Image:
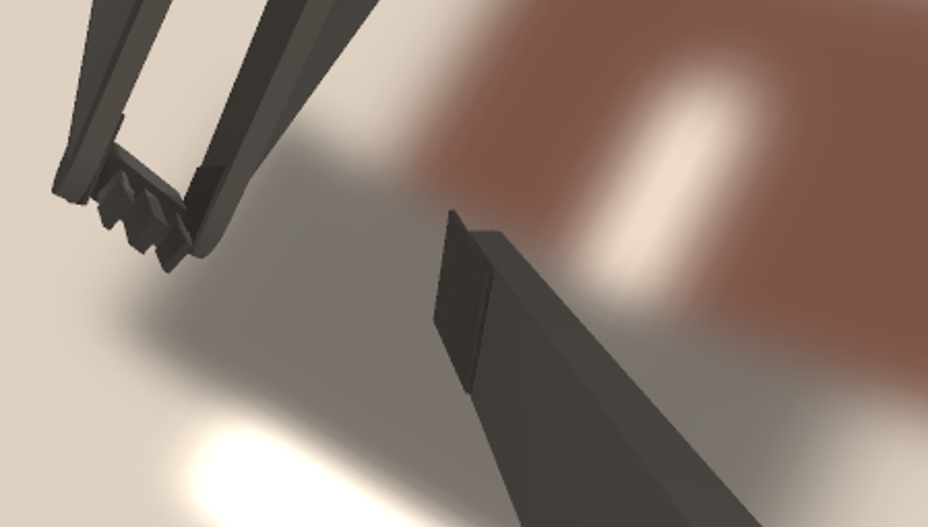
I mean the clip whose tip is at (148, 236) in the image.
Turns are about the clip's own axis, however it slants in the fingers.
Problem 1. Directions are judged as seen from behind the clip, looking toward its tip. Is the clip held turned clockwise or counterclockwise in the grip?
counterclockwise
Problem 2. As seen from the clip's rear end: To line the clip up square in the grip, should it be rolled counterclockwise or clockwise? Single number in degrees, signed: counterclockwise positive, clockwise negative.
-13.1
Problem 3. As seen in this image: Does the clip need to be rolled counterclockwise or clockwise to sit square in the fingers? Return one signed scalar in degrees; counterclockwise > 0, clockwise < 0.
13.1
